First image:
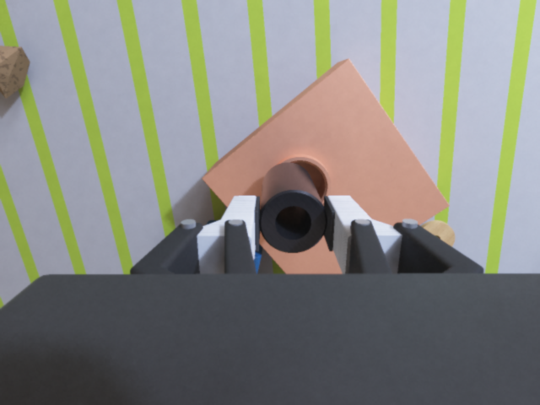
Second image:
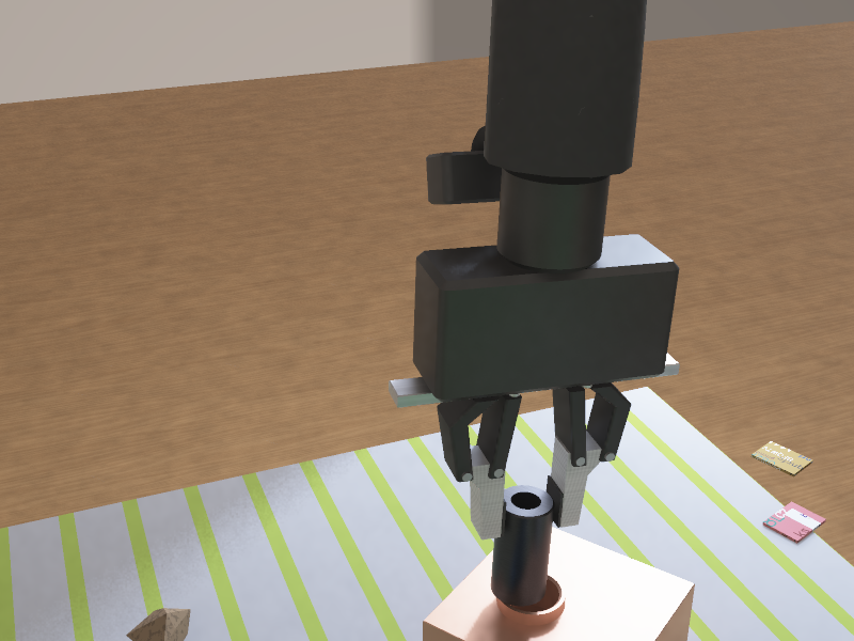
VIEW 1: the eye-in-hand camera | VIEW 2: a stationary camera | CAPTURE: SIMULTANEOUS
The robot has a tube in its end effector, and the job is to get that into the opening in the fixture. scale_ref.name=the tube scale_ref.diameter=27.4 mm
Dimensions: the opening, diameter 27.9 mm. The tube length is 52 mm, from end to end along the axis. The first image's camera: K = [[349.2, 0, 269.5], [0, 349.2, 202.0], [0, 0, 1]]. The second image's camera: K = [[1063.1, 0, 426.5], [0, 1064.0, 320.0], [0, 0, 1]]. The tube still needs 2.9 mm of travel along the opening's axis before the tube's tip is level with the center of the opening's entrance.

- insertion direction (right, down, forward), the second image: [0.00, 0.89, 0.45]
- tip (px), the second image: [518, 587]
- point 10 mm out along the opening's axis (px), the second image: [532, 575]
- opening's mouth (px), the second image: [531, 590]
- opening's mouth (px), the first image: [299, 187]
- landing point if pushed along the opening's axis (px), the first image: [287, 185]
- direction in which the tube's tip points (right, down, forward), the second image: [-0.03, 0.90, 0.43]
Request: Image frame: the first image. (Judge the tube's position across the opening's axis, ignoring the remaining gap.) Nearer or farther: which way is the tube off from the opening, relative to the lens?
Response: Nearer
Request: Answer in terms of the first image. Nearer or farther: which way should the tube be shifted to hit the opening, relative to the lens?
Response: Farther
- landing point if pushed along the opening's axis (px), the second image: [517, 592]
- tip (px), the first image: [287, 187]
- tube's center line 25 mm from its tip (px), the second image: [521, 546]
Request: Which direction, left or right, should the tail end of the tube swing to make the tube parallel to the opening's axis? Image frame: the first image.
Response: left
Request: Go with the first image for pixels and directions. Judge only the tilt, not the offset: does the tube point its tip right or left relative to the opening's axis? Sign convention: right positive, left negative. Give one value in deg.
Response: -2.7
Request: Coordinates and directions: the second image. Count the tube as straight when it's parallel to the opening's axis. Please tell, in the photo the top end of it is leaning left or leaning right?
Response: right
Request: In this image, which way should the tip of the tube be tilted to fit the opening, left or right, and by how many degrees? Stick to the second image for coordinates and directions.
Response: Right, 2.0 degrees
